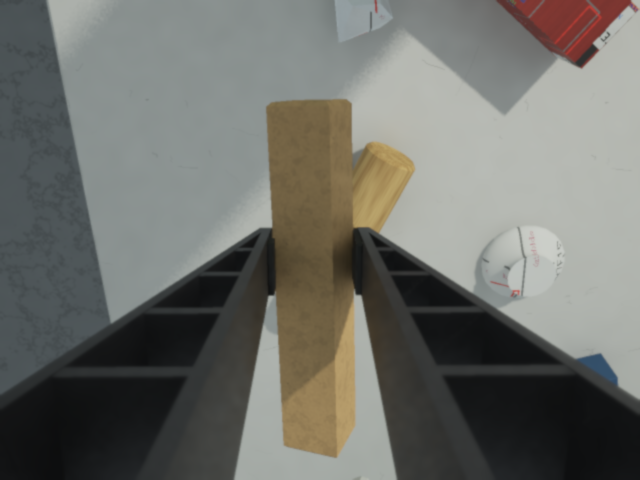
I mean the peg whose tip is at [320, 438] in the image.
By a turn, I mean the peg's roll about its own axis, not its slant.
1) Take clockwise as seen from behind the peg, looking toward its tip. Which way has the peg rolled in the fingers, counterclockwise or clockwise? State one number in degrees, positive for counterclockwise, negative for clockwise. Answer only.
-22
